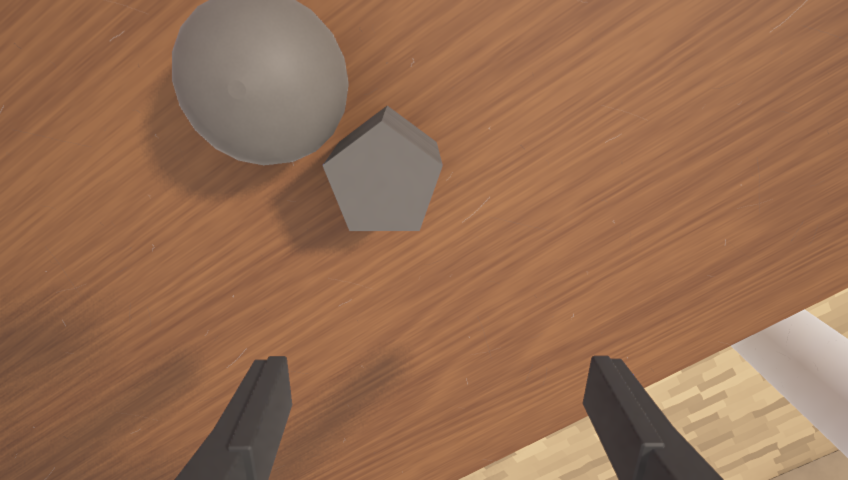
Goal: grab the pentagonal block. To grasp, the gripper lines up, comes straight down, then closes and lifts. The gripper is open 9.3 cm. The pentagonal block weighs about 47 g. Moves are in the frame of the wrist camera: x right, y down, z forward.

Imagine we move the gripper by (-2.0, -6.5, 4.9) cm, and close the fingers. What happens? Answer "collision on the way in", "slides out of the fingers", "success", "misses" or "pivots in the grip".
success
